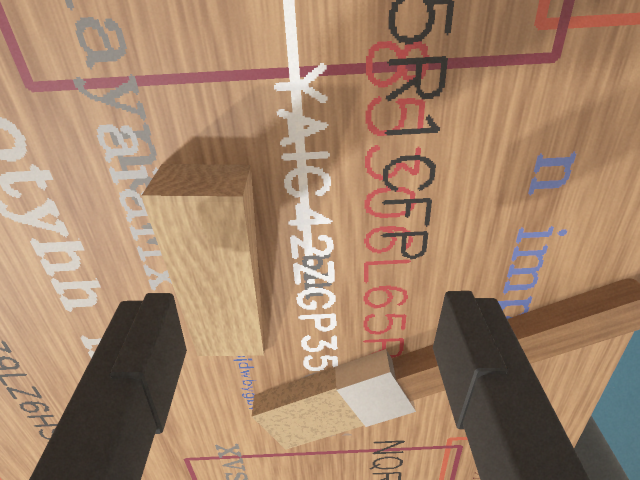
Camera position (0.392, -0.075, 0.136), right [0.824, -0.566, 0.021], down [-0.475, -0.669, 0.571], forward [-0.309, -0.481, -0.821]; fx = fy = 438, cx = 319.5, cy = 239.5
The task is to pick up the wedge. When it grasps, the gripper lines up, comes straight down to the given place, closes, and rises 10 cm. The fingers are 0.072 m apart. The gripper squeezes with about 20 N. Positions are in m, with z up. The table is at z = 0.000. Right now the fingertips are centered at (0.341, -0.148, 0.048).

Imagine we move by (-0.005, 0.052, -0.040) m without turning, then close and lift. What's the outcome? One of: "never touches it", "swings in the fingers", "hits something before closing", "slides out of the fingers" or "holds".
never touches it

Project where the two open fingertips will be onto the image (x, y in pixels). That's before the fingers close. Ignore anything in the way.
(74, 132) and (315, 132)

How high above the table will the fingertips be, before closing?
0.009 m

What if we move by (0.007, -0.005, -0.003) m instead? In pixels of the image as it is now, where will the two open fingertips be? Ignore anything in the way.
(211, 315) and (463, 313)

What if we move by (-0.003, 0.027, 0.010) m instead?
(77, 291) and (385, 289)
